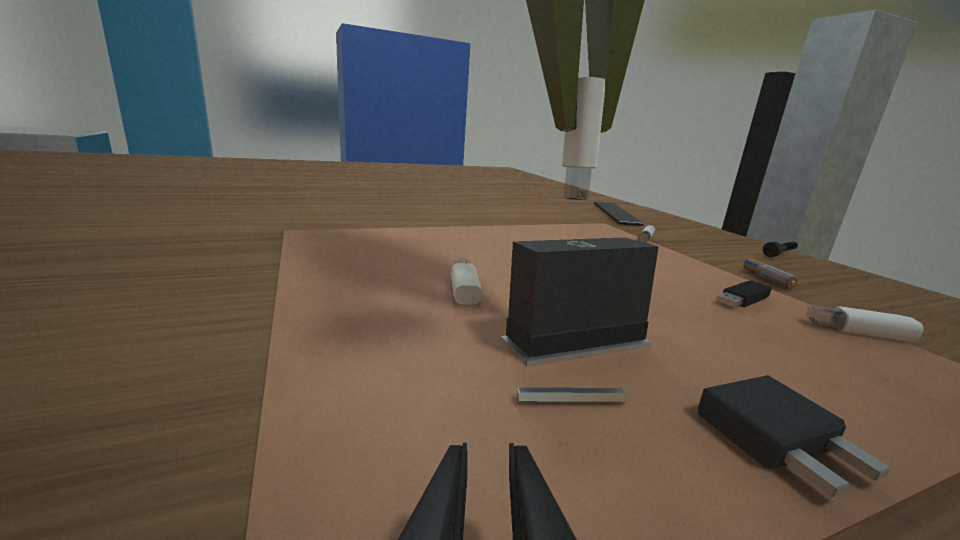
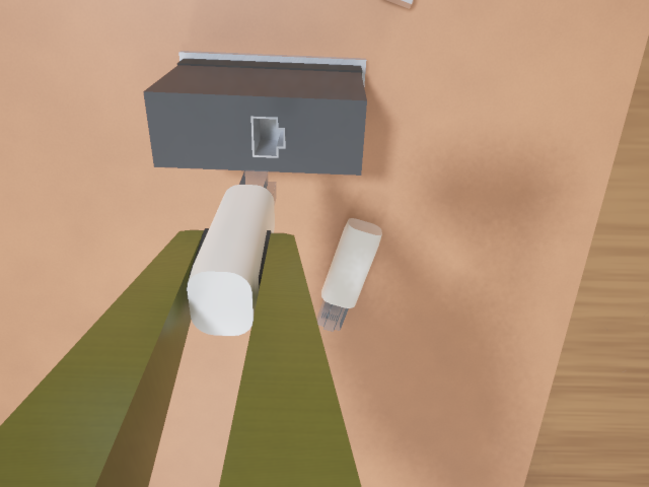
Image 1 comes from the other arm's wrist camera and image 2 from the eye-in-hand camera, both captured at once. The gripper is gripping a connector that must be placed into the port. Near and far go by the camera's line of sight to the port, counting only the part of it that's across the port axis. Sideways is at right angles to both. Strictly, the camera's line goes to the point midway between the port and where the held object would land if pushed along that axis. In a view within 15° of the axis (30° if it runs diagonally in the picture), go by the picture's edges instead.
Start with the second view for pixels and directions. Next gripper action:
Move the connector 2.6 mm to the left and 7.6 mm toward the viewer. Then slide it straight in.
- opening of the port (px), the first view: x=581, y=243
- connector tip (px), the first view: x=575, y=198
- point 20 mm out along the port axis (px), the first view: x=585, y=202
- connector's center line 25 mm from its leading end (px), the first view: x=580, y=146
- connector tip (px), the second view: x=257, y=188
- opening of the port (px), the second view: x=265, y=137
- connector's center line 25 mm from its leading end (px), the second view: x=243, y=231
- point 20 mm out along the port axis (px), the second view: x=256, y=161
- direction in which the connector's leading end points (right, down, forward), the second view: [0.01, -0.49, 0.87]
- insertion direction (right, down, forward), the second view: [0.01, -0.49, 0.87]
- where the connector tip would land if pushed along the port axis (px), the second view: x=265, y=161
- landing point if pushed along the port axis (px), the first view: x=571, y=240
